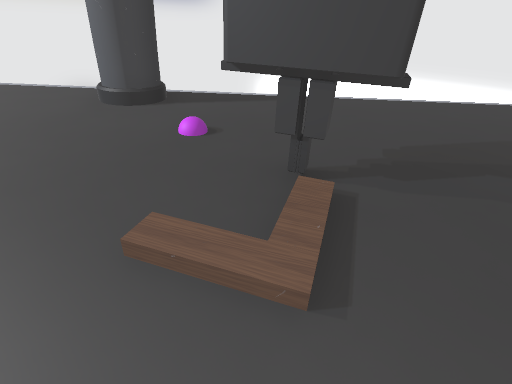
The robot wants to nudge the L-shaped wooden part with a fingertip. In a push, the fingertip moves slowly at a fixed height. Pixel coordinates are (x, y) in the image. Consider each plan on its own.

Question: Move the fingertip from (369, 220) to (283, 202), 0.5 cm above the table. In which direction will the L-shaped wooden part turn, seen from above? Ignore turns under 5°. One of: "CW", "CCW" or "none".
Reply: CCW

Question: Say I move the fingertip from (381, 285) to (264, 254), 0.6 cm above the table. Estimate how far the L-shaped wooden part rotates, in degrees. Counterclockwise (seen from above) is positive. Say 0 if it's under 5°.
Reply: -12

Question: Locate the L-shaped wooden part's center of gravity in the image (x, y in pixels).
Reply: (262, 234)

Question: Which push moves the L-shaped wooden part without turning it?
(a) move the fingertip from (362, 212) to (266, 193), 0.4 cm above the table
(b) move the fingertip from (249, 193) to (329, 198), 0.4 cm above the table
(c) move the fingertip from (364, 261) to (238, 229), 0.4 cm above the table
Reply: (c)

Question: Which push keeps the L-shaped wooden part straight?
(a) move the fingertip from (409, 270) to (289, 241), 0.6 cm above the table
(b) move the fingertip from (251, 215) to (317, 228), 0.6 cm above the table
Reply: (a)

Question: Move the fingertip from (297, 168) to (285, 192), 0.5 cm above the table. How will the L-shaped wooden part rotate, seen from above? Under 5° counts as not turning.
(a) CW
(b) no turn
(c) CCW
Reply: b

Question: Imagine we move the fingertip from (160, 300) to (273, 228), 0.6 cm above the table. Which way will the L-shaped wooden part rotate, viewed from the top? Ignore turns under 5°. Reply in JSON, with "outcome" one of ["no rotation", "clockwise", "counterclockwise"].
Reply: {"outcome": "no rotation"}

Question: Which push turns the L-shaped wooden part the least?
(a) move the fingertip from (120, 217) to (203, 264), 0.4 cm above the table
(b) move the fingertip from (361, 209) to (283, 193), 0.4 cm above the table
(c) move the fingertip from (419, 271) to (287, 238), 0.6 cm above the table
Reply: (c)

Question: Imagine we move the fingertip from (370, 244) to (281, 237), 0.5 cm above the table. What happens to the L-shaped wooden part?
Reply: It slides along with almost no turn.

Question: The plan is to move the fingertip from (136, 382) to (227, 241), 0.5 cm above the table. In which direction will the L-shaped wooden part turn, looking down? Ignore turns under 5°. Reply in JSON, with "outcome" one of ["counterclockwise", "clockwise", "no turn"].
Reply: {"outcome": "clockwise"}

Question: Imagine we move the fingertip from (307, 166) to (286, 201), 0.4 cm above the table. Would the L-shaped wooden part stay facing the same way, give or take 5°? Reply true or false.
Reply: true
